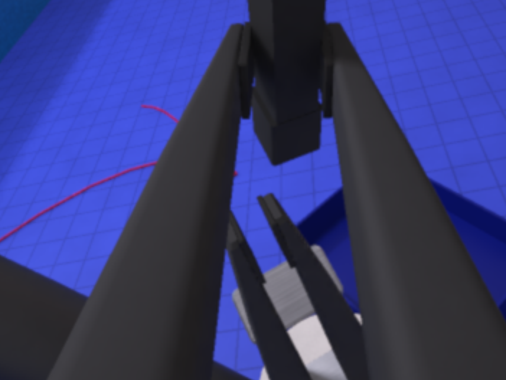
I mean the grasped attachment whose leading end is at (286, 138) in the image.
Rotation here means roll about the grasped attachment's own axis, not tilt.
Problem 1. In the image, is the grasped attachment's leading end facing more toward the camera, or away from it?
away

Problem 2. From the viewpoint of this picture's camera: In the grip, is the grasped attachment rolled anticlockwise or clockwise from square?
anticlockwise
